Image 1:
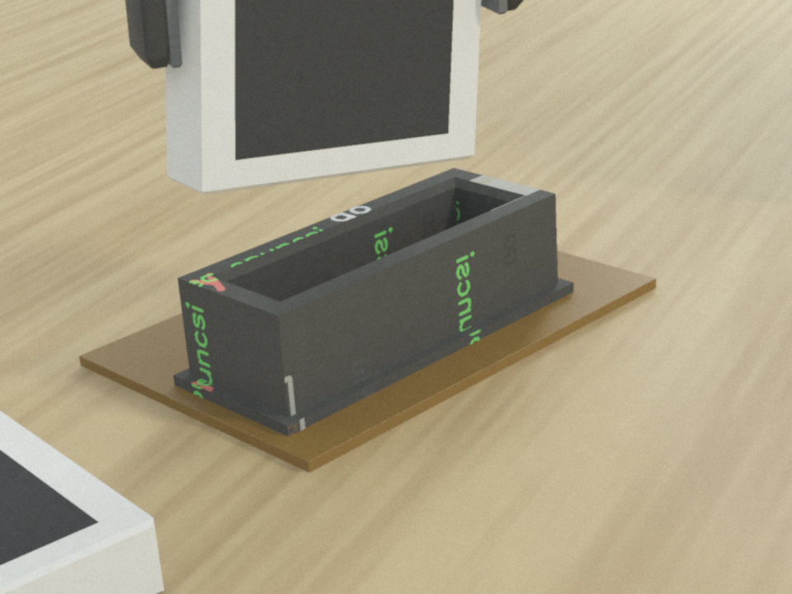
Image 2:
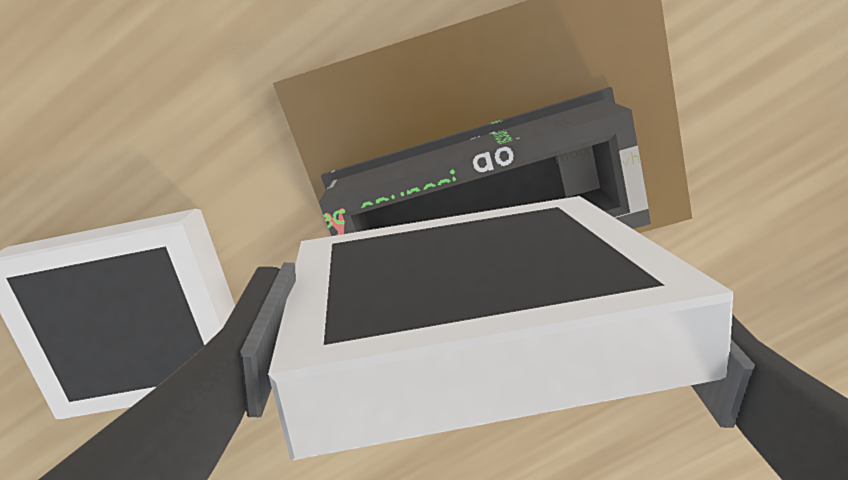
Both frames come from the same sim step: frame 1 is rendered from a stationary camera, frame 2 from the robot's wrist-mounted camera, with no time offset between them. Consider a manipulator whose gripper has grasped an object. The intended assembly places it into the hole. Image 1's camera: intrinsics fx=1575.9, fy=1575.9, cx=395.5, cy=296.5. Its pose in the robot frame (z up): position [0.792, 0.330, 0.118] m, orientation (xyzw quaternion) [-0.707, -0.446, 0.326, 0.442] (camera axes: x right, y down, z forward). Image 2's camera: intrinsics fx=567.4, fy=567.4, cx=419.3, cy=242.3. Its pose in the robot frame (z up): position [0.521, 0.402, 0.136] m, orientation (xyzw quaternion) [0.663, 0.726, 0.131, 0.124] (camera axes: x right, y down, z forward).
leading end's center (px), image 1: (326, 169)
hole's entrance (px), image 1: (375, 233)
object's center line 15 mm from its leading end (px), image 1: (328, 78)
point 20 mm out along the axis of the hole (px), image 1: (366, 121)
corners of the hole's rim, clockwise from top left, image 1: (221, 275), (454, 180), (515, 195), (281, 296)
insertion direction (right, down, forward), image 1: [0.07, 0.92, 0.40]
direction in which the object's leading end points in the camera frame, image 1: [-0.03, 0.95, 0.31]
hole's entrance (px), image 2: (485, 213)
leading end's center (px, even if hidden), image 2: (445, 245)
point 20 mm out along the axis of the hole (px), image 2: (497, 247)
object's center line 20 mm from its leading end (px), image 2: (466, 286)
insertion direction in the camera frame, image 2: [0.01, -0.35, 0.94]
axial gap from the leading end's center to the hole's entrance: 14.1 mm
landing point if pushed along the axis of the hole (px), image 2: (443, 222)
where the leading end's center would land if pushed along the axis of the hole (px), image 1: (333, 249)

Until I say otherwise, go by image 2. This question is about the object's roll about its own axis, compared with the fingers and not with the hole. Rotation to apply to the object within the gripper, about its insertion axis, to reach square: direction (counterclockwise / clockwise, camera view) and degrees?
clockwise, 9.5°

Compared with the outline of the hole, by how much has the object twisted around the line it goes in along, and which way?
Clockwise, 9.5°.

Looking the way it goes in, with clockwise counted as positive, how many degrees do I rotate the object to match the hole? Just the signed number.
-9.5

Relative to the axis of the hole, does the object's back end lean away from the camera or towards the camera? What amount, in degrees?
0.5° towards

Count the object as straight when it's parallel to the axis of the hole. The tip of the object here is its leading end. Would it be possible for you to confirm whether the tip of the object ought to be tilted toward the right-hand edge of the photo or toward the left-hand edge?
It ought to be tilted toward the right-hand edge.

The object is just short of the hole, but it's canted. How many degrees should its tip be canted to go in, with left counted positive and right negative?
-7.6°

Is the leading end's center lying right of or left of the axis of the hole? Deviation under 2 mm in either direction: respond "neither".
left
